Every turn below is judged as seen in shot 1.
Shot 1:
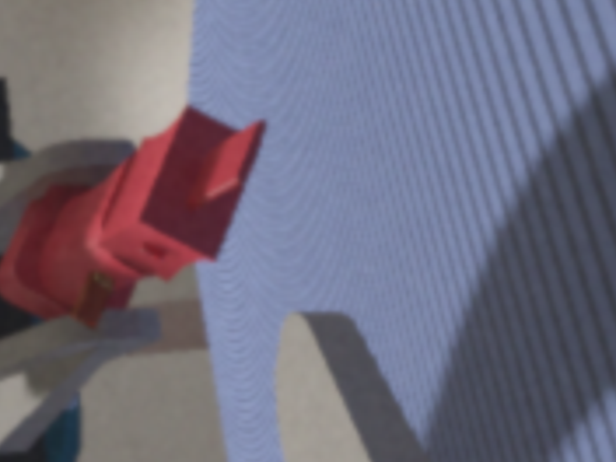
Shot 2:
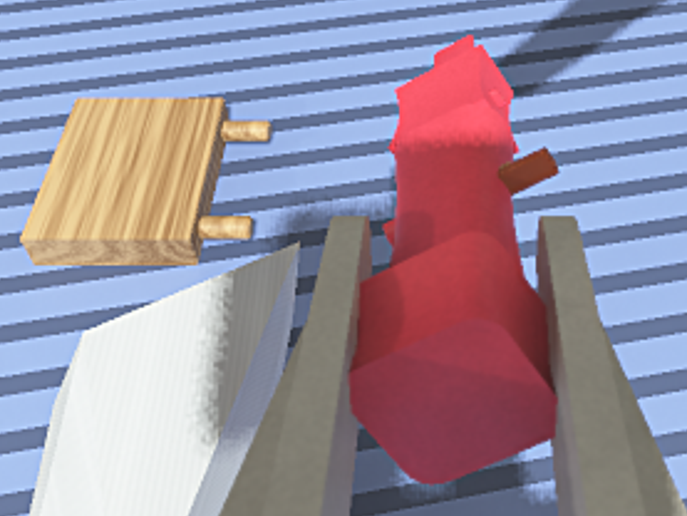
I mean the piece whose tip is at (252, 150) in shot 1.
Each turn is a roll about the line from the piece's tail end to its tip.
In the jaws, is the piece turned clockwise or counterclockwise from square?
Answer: Clockwise

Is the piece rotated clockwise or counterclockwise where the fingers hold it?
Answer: Clockwise

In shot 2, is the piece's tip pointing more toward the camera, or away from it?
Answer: Away
